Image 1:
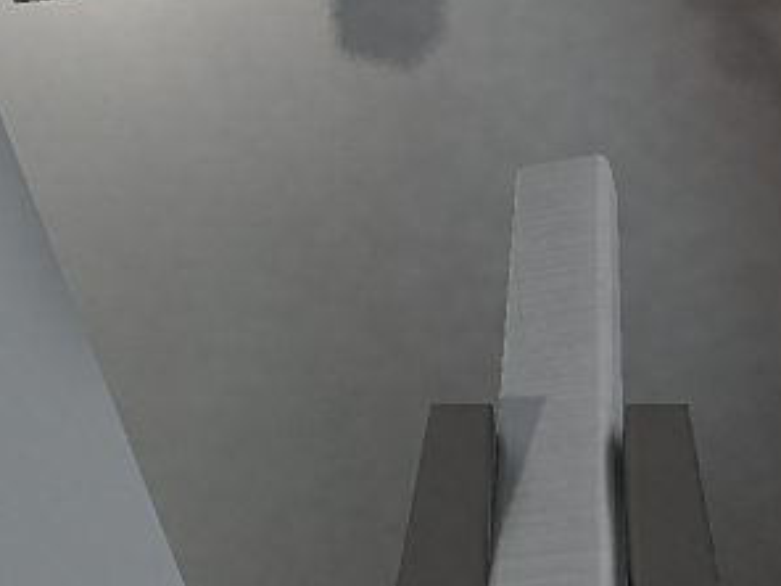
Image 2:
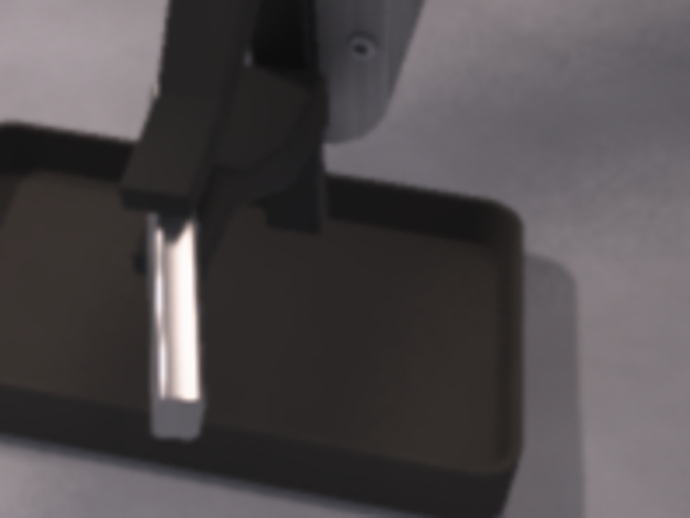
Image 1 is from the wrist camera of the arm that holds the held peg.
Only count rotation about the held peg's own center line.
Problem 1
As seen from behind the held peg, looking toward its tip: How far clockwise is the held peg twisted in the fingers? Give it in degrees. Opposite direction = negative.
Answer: -13
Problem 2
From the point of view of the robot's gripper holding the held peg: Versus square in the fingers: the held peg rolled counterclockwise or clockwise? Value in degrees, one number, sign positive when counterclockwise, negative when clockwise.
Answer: 13
